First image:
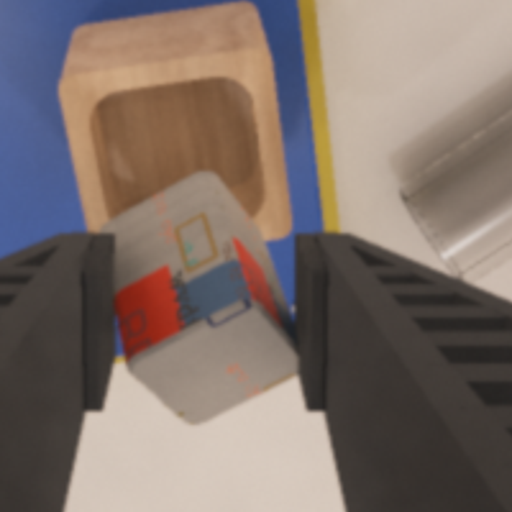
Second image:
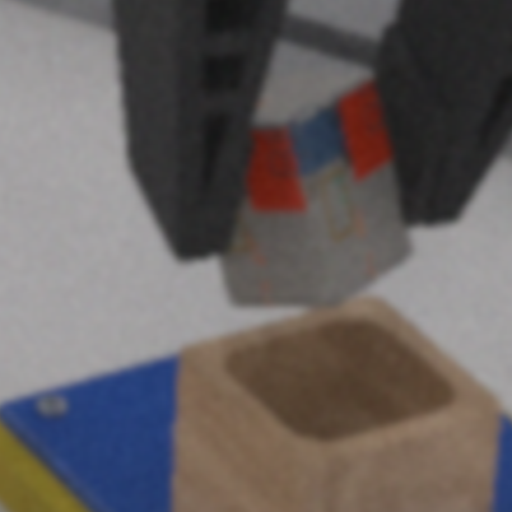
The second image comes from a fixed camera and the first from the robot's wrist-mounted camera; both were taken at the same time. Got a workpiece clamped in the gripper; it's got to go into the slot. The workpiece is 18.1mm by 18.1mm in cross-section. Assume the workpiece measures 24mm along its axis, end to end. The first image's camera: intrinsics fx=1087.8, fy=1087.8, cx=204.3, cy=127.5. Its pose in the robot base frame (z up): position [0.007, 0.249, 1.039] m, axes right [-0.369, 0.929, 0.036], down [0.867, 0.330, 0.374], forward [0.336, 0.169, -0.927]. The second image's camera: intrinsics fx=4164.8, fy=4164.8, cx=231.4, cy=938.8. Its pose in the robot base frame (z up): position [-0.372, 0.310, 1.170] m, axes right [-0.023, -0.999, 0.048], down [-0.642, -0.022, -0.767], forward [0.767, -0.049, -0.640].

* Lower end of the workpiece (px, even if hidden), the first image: (181, 232)
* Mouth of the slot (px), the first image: (179, 159)
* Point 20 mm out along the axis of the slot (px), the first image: (181, 222)
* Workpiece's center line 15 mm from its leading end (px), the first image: (205, 315)
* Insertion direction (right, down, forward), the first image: [-0.04, -0.37, 0.93]
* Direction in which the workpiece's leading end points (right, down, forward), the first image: [-0.22, -0.64, 0.74]
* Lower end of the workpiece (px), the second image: (322, 280)
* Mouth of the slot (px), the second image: (339, 378)
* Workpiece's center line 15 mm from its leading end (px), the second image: (293, 164)
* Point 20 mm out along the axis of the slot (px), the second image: (350, 236)
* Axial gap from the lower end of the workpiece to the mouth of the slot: 10 mm
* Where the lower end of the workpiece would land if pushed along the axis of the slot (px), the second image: (317, 352)
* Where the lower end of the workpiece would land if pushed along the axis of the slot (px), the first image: (180, 199)
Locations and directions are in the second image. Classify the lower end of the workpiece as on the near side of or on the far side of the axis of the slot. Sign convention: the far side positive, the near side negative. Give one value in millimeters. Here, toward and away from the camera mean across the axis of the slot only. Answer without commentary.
6
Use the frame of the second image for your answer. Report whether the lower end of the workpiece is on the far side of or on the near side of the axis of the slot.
Far side
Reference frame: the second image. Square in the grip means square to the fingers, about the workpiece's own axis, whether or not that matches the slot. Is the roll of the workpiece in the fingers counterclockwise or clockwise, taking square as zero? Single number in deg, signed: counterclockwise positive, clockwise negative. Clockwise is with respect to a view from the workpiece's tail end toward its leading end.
28
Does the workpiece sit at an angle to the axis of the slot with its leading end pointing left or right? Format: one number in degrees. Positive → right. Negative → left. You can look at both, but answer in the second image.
18
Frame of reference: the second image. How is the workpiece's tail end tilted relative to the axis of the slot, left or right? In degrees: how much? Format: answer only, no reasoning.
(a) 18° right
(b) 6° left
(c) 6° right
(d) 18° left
d
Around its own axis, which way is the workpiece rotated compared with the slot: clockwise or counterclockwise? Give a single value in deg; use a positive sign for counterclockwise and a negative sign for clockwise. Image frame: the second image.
22
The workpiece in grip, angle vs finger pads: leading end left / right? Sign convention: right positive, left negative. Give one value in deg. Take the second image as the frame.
13
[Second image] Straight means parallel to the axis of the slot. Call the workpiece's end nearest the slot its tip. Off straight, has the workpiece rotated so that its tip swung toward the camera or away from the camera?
Toward the camera
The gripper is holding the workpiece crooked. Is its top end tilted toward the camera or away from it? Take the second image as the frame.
away
